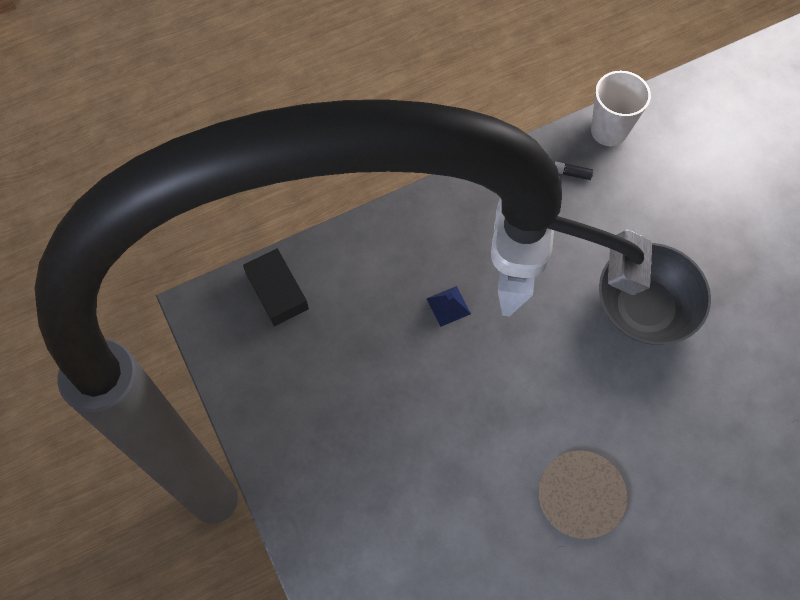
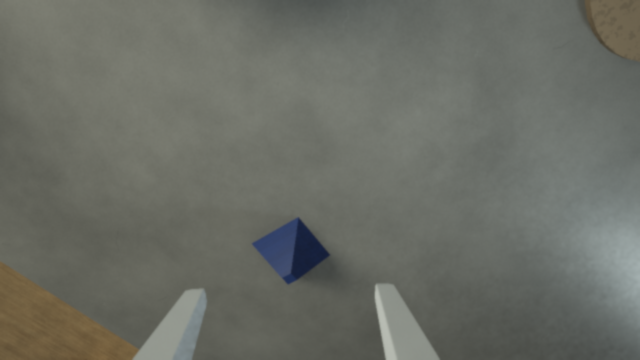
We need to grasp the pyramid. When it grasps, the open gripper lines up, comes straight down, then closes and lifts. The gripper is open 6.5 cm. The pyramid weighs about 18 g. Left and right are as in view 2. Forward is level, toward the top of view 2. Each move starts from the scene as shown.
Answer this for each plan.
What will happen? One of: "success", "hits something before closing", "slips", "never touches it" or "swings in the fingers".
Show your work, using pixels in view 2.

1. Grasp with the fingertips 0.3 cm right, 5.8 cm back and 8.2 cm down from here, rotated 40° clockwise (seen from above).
Open fingertips: (264, 236) and (340, 283)
Their height above the table: 2.0 cm
Way in: clear.
The fingers overlap it by 0.7 cm from their tips.
They meet a corner or a slope.
That's too steep for friction to hold.
Answer: slips

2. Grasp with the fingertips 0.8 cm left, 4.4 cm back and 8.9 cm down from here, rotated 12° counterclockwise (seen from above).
Open fingertips: (241, 247) and (335, 228)
Their height above the table: 1.2 cm
Way in: clear.
The fingers overlap it by 0.2 cm from their tips.
They meet a corner or a slope.
That's too steep for friction to hold.
Answer: slips
